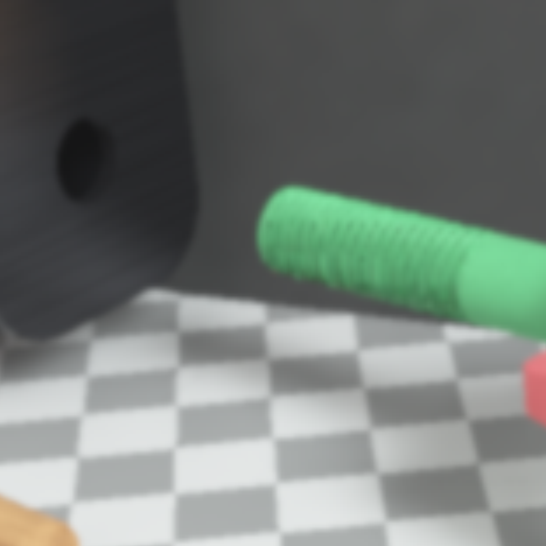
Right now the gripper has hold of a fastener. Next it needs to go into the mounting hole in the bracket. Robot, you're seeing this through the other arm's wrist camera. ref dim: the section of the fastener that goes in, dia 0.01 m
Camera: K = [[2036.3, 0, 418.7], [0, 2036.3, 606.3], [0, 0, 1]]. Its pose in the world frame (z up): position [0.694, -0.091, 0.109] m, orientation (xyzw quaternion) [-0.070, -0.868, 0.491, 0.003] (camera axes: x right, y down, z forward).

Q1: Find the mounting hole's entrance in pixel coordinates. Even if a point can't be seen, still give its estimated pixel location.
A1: (86, 160)
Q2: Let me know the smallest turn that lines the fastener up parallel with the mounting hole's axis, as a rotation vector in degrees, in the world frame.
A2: [0, 0, 5]
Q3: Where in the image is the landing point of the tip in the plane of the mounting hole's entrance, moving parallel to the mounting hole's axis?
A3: (84, 188)
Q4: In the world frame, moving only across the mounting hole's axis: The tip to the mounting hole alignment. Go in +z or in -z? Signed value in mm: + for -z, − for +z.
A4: -3.2
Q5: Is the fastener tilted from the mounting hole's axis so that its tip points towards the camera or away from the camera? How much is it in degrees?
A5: 4.5 degrees away
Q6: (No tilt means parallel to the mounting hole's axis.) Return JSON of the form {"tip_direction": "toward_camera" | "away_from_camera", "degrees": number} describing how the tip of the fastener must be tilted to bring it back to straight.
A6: {"tip_direction": "toward_camera", "degrees": 4.5}
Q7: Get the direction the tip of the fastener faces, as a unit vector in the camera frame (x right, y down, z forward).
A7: [-0.76, -0.29, 0.58]
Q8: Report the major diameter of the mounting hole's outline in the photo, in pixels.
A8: 88
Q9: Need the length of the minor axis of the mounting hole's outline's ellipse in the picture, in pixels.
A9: 60
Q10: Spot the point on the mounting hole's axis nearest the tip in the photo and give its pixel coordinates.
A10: (289, 199)
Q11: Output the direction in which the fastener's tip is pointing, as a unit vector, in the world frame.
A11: [0.68, -0.73, 0.00]
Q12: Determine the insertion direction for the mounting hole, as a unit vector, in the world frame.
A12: [0.74, -0.67, 0.00]
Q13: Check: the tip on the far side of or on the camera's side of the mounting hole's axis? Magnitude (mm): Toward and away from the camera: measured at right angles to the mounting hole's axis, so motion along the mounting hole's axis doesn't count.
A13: 0.4 mm to the far side
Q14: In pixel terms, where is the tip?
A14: (287, 229)
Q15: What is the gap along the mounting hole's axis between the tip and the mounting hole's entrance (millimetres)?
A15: 31.6
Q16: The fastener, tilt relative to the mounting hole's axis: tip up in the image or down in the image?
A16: Up
